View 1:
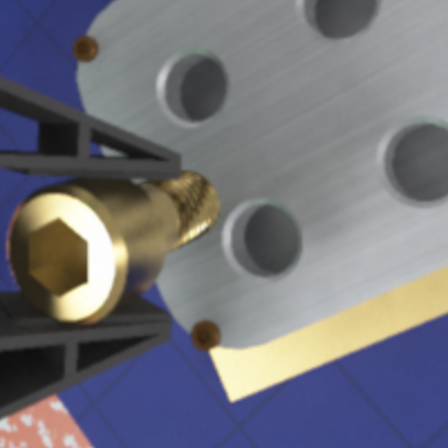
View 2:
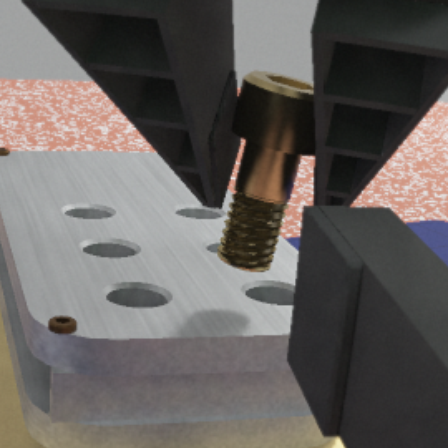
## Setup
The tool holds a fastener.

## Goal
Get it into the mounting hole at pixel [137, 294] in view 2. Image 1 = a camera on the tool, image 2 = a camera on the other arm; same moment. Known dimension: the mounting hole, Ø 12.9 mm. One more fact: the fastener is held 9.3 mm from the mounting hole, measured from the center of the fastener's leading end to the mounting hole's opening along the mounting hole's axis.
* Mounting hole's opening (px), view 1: (192, 87)
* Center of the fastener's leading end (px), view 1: (189, 203)
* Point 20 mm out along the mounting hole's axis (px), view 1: (139, 74)
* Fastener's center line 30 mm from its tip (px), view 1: (93, 242)
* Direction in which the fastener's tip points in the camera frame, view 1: [0.44, -0.08, 0.90]
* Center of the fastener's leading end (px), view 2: (243, 261)
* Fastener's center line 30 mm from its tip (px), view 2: (280, 122)
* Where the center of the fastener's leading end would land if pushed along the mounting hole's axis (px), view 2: (238, 302)
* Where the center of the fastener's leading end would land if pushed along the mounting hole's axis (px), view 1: (211, 201)
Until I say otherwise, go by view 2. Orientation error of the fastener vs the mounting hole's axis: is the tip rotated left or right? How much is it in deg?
Left, 9°
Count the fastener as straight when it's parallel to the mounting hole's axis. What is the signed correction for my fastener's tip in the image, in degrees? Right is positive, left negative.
9°
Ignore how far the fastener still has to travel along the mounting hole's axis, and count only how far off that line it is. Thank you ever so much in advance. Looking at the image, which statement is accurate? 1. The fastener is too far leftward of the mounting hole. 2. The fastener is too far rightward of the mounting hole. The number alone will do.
2
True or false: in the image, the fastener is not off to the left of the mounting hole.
True
